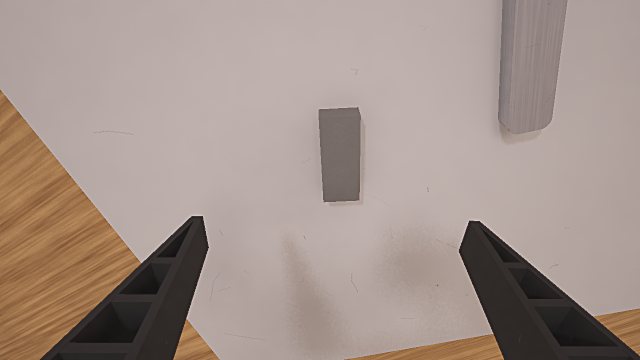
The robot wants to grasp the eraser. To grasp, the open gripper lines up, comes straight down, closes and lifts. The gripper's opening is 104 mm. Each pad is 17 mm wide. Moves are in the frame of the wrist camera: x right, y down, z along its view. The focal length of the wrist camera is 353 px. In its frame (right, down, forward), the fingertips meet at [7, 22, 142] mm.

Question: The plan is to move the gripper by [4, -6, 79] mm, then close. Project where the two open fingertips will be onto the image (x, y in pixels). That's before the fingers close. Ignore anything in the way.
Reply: [254, 203] and [419, 206]

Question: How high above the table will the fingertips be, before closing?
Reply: 4 mm

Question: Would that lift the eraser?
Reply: No

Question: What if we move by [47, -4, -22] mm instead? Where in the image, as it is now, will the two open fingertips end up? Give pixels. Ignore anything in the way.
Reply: [324, 228] and [626, 233]

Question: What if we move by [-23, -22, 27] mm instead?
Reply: [175, 177] and [393, 181]
